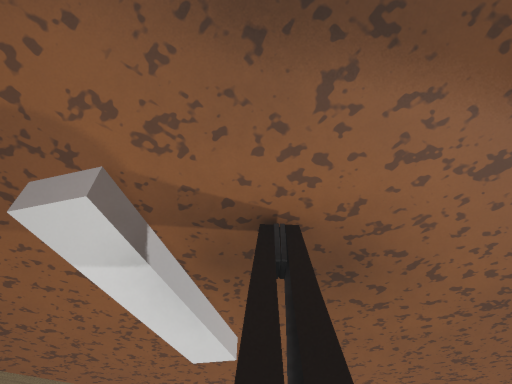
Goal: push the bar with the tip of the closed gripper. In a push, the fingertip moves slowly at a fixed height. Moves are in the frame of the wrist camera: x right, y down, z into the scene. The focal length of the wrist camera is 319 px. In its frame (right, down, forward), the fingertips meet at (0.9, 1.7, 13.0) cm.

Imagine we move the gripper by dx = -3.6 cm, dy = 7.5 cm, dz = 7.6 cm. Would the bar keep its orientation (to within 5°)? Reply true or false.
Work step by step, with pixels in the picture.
The push goes from (278, 232) to (213, 333).
In the picture, it goes mostly down.
The center of mass is at (162, 296). Projected to the push's height, it's at (163, 292).
The push's line passes right of the center of mass.
Pushing down, right of the center of mass, turns it clockwise.
Answer: false
